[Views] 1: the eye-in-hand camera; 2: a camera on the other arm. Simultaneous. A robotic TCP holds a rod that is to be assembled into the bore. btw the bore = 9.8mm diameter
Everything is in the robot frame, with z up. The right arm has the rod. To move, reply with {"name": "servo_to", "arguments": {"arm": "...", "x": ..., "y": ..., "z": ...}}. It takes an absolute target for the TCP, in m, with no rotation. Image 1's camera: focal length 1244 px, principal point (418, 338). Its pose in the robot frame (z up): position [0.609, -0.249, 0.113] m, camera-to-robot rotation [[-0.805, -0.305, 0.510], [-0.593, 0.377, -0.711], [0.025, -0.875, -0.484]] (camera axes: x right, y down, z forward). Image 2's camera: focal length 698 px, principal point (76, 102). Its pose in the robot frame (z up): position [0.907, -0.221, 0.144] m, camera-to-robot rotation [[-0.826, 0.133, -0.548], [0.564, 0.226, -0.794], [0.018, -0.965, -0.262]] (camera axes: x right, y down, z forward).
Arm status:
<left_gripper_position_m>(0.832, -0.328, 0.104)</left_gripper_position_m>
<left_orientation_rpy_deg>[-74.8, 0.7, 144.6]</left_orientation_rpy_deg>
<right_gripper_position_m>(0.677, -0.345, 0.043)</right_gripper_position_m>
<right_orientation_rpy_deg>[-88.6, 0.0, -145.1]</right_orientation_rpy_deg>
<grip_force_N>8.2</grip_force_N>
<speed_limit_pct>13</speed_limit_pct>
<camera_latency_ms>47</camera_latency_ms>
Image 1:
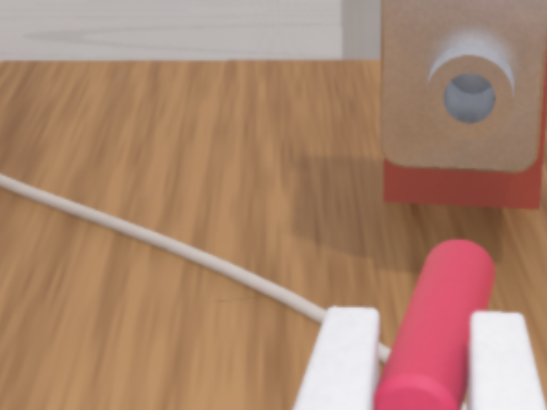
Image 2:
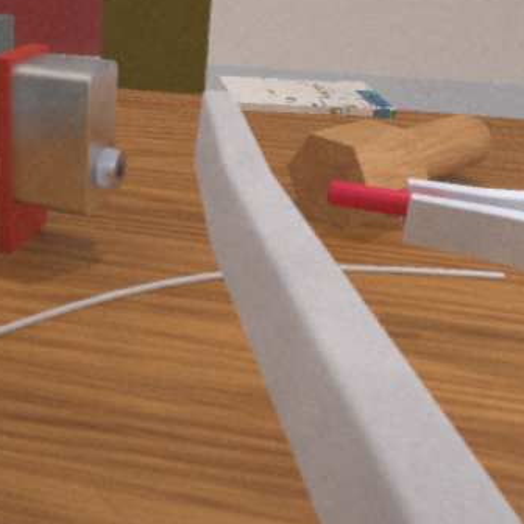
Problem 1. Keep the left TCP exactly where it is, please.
{"name": "servo_to", "arguments": {"arm": "left", "x": 0.832, "y": -0.328, "z": 0.104}}
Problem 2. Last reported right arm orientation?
[-88.6, 0.0, -145.1]
